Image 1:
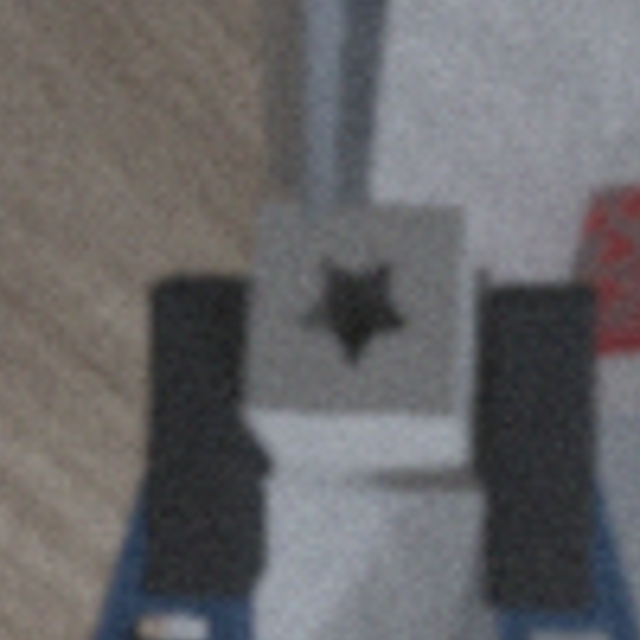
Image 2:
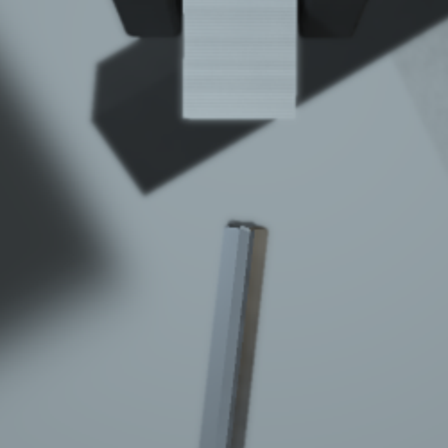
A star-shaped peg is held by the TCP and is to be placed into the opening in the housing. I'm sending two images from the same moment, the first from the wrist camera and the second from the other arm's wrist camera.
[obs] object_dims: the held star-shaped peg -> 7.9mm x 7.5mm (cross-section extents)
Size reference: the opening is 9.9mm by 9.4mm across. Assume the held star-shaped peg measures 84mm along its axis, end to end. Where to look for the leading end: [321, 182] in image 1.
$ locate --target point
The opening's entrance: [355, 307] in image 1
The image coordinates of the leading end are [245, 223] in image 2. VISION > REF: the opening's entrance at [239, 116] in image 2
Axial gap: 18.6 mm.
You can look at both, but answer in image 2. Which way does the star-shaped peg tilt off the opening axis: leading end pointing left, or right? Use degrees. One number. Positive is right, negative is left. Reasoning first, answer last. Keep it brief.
Leading end at [245, 223]
30 mm back along its center line: [225, 402]
If it were straight, that would be at [244, 403]
The difference has a component of 19.0 px left
At about 5.92 px/mm, that's 19.0 / 5.92 = 3.2 mm
Its tail end leans asin(3.2 / 30) = 6° that way, so its leading end points right
So: 6
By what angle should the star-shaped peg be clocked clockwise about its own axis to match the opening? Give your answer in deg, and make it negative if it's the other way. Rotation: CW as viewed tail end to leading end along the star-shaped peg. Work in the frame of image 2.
-10
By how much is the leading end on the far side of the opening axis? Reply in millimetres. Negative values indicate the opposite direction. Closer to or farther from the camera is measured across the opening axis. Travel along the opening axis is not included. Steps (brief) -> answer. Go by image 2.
Image 2: leading end at [245, 223], opening at [239, 116]
Image 1: leading end at [321, 182], opening at [355, 307]
Let g be the gap along the axis, d the offset away from image 2's camera, and s the offset to the right in image 2
s ≈ 1.1 mm
In image 2 it looks 18.3 mm out along the axis: 1.0 g - 0.05 d = 18.3
In image 1 it looks 9.6 mm out along the axis: 0.25 g + 0.9 d + 0.37 s = 9.6
Solving: g = 18.6 mm, d = 5.1 mm
So: 5.1
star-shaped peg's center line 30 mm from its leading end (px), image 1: [325, 47]
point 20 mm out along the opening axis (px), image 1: [332, 242]
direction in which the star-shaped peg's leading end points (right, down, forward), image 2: [0.11, -0.99, 0.05]
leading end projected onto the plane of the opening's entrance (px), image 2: [246, 114]
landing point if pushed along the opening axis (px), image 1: [344, 246]
